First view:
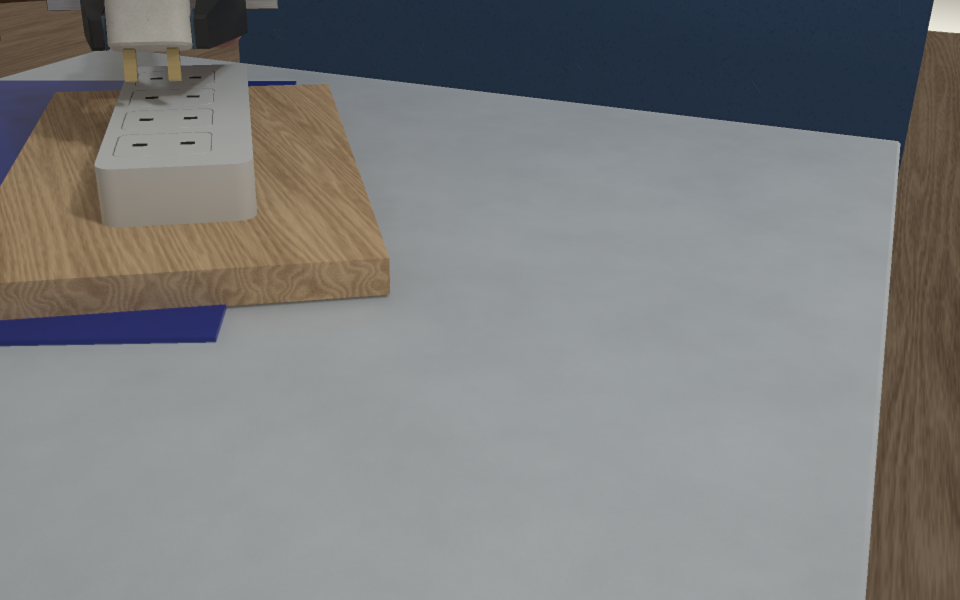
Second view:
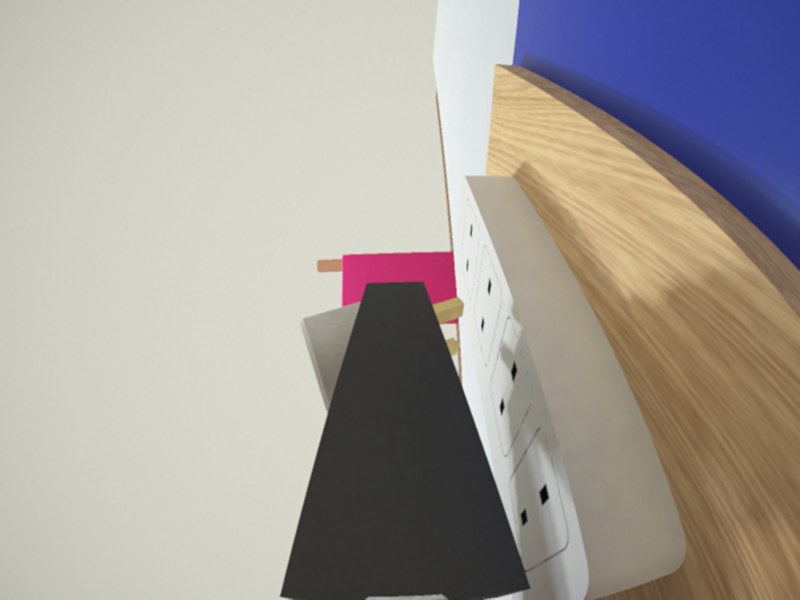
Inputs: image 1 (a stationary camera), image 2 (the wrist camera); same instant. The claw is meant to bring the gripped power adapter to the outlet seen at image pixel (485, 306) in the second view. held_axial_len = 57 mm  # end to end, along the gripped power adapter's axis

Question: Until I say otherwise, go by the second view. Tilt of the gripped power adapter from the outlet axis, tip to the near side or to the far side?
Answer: Far side

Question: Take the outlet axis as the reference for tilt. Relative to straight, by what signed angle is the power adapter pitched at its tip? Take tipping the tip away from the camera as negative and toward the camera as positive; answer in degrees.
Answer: -15°

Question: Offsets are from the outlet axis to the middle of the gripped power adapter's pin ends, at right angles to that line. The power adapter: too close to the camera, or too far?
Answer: Too close

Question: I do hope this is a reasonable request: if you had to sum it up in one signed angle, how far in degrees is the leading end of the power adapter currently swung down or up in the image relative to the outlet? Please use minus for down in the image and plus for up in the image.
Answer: +15°
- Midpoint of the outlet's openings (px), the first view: (168, 118)
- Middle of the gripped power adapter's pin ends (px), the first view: (153, 81)
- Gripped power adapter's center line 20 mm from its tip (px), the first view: (150, 42)
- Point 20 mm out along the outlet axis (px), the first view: (164, 80)
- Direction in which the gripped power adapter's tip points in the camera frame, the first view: [0.05, 1.00, 0.08]
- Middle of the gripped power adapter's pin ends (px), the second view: (458, 327)
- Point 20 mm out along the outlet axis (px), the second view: (440, 308)
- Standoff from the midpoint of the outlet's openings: 15.2 mm
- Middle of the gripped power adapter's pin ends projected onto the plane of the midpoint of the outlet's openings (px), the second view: (497, 325)
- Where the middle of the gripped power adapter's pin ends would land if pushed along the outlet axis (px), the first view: (156, 109)

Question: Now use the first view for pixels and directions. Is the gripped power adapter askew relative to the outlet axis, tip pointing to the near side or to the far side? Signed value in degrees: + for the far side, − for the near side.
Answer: -21
